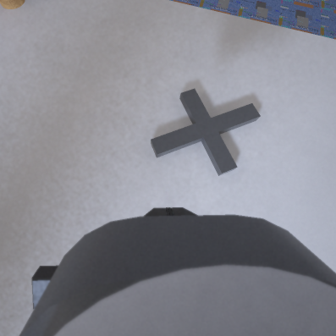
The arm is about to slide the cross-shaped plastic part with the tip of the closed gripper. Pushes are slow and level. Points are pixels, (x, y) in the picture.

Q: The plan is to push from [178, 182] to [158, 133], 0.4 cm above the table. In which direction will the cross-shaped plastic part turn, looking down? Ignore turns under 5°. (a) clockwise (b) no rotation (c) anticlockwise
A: a

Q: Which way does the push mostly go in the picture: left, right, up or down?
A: up
